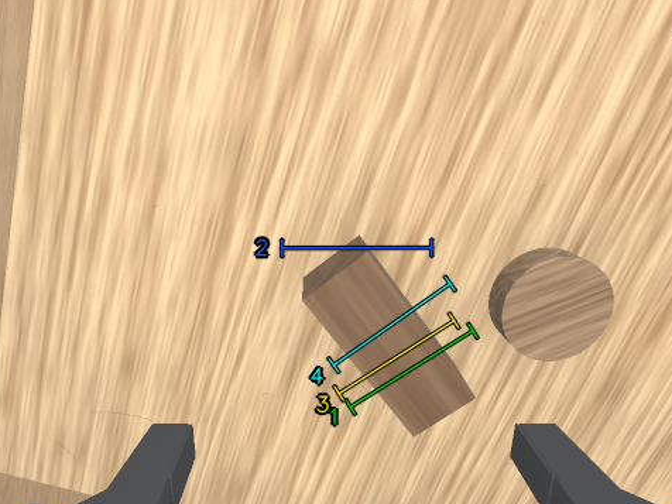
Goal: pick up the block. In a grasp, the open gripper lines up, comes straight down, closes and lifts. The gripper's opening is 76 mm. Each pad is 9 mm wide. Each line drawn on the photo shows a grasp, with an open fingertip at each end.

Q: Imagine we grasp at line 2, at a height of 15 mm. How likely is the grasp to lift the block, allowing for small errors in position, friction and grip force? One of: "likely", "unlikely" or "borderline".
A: unlikely
